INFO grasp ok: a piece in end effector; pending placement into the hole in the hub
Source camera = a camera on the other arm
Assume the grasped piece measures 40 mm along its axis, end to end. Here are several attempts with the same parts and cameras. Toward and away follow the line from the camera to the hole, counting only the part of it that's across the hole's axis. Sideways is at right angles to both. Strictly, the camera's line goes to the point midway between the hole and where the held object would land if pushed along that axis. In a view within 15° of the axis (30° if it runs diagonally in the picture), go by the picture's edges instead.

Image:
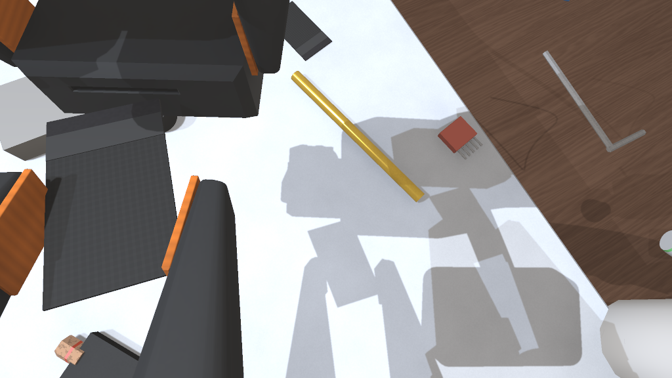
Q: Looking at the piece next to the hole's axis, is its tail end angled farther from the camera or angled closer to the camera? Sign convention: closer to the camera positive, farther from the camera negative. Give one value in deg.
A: 15
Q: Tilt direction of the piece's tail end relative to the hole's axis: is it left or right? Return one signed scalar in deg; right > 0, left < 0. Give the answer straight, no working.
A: 14
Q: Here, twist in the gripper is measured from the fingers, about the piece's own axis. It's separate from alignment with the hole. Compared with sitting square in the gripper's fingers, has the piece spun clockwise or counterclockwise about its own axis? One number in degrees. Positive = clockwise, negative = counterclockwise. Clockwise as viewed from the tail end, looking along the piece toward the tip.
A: -1
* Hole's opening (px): [124, 90]

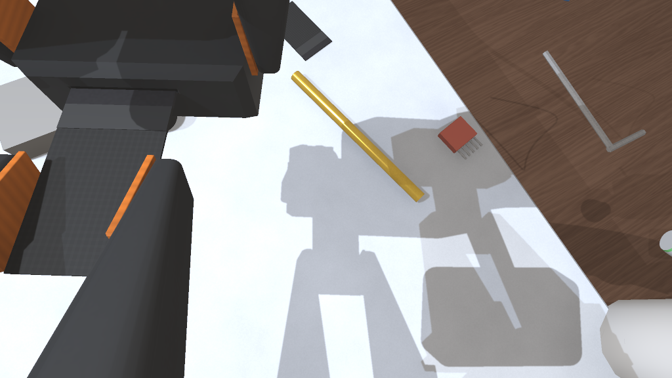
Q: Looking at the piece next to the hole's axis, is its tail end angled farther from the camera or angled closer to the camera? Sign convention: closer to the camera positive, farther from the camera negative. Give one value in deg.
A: 0
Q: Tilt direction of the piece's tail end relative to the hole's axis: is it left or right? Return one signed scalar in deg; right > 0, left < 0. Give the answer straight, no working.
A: 0
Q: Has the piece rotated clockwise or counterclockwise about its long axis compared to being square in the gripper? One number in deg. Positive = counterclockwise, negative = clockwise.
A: 0
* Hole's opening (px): [124, 90]

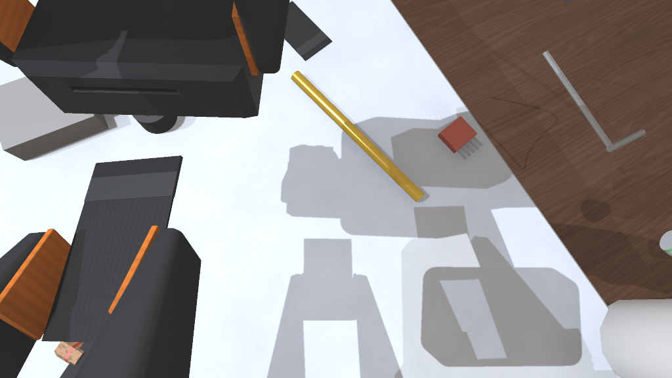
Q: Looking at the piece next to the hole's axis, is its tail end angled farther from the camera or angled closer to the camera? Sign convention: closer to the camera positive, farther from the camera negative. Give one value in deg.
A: 0
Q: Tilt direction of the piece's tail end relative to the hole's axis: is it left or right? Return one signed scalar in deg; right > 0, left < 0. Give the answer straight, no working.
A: 0
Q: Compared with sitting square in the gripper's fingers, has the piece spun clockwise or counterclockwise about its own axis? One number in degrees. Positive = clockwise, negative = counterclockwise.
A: -2
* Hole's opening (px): [124, 90]

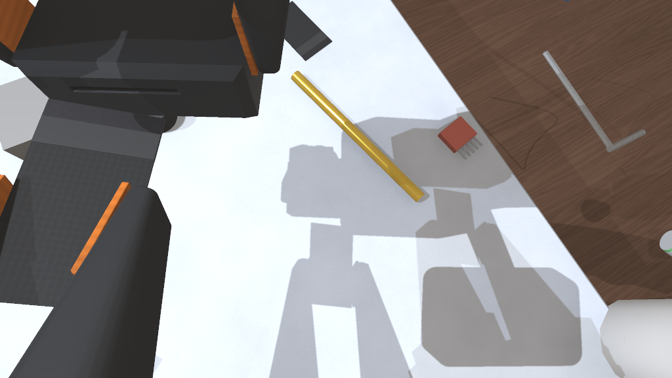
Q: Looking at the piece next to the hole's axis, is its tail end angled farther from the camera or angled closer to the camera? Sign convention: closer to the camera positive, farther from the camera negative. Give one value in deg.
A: -2
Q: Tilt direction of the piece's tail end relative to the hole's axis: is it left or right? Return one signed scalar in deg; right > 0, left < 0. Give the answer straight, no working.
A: -1
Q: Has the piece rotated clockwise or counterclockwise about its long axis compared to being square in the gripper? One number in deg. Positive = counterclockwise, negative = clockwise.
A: -13
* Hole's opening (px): [124, 90]
